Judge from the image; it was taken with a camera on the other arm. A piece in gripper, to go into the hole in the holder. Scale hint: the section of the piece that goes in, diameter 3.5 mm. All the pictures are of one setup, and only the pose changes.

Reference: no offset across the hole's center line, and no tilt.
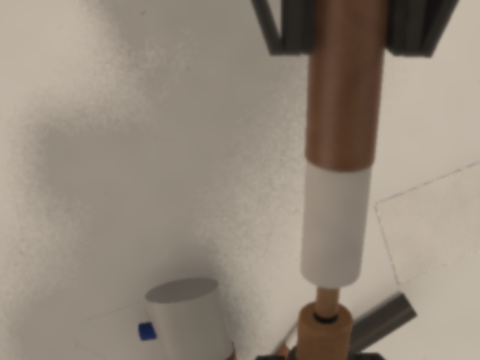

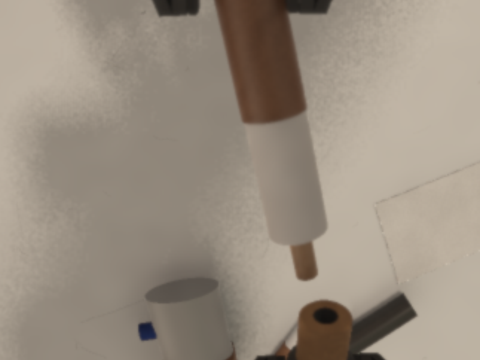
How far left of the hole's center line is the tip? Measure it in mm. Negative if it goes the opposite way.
3

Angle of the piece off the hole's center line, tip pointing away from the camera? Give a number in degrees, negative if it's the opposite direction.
-4

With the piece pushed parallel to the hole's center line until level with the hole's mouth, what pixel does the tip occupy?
x=305, y=301

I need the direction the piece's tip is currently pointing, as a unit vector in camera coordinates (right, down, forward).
[0.21, 0.90, 0.38]

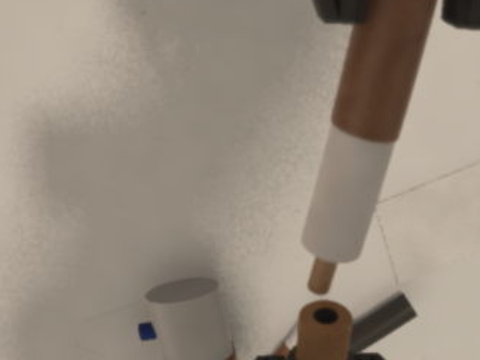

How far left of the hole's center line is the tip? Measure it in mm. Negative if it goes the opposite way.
2

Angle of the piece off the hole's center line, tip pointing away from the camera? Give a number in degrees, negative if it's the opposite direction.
-2

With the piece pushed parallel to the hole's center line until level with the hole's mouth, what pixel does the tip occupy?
x=315, y=314

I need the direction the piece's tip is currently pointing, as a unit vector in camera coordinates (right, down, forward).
[-0.18, 0.87, 0.47]

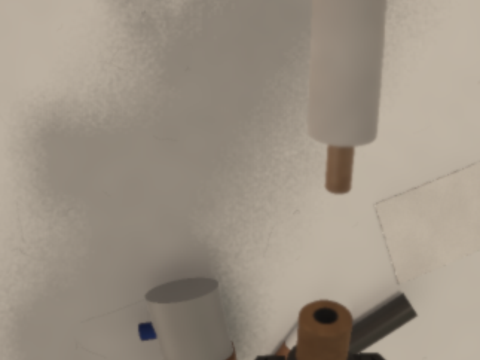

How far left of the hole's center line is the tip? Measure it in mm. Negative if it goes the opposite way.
0

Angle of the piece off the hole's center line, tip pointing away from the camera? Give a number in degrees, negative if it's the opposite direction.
0

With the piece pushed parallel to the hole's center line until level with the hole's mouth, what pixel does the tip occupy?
x=326, y=315

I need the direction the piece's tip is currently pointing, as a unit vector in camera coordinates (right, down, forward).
[0.00, 0.87, 0.48]

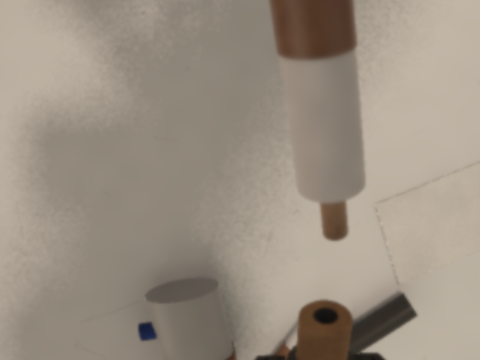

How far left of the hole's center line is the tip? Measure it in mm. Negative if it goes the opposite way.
0

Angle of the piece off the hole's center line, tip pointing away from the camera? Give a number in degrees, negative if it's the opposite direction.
5

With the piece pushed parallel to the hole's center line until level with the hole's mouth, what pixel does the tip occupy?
x=326, y=323

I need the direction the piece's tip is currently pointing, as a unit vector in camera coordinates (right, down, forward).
[0.15, 0.84, 0.53]

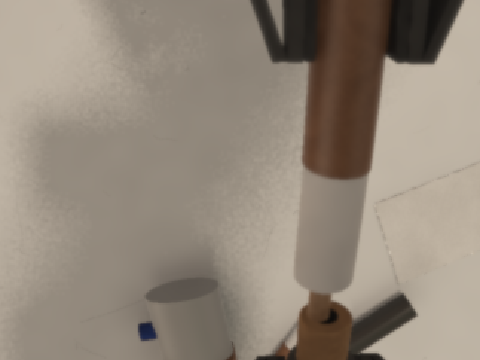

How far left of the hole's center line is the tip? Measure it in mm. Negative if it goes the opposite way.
1

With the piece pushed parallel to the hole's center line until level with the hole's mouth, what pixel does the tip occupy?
x=317, y=315

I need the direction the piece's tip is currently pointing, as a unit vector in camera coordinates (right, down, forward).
[-0.03, 0.87, 0.49]

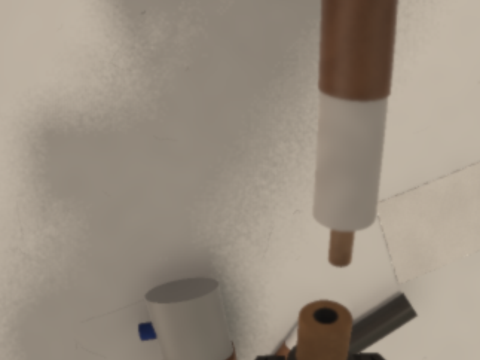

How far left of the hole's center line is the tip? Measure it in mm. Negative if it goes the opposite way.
-1

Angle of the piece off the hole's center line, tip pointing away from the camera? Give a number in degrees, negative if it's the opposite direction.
0

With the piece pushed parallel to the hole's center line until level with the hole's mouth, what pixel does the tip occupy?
x=334, y=310

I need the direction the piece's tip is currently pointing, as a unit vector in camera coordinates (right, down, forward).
[0.00, 0.88, 0.48]

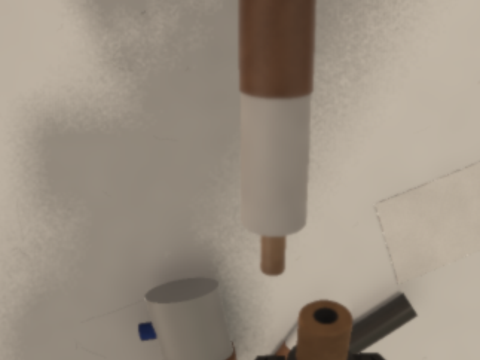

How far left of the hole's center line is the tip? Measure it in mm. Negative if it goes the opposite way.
8

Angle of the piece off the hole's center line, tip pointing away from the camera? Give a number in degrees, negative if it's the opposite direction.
-4

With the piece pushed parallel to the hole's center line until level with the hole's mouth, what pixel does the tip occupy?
x=271, y=320

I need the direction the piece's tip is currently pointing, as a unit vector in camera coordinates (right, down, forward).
[-0.01, 0.90, 0.43]
